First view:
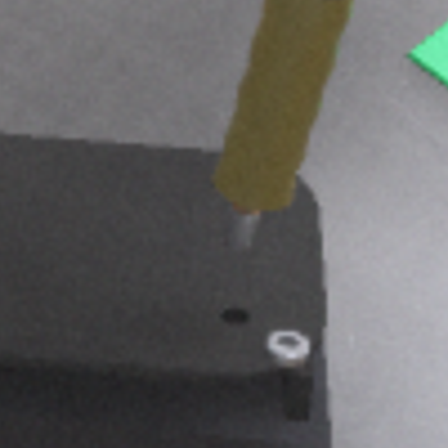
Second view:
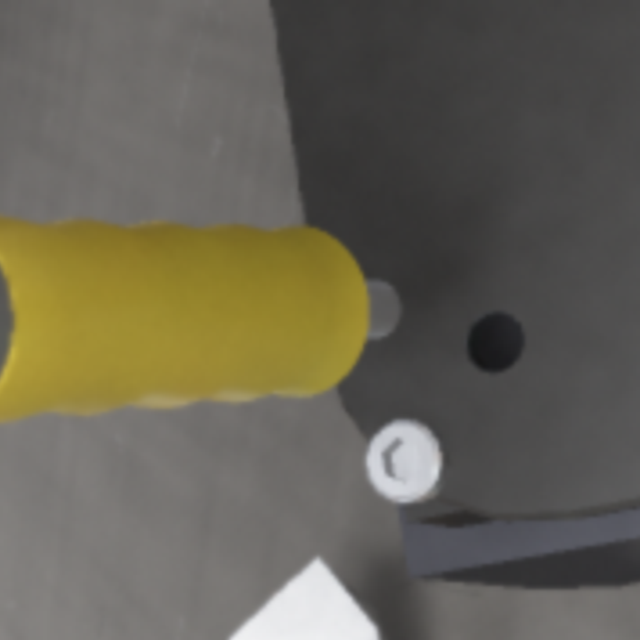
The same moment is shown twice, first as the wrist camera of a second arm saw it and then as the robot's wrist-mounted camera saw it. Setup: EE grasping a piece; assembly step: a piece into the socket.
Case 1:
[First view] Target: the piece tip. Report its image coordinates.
(235, 243)

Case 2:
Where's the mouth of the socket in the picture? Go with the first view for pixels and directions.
(234, 315)

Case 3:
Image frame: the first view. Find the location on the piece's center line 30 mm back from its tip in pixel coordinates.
(298, 35)

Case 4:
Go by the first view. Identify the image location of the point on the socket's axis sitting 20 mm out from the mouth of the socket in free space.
(248, 181)

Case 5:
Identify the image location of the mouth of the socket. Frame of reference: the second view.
(494, 341)

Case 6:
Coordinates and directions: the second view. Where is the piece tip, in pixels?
(376, 308)

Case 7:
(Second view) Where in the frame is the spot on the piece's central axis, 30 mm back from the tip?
(51, 317)

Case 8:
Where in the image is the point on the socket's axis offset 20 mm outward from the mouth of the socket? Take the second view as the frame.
(335, 292)

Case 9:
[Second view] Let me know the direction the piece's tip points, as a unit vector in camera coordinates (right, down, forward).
[0.71, 0.00, 0.70]

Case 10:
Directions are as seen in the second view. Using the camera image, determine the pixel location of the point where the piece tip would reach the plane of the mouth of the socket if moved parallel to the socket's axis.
(467, 336)

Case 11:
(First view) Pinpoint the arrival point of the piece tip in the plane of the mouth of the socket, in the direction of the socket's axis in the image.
(228, 322)
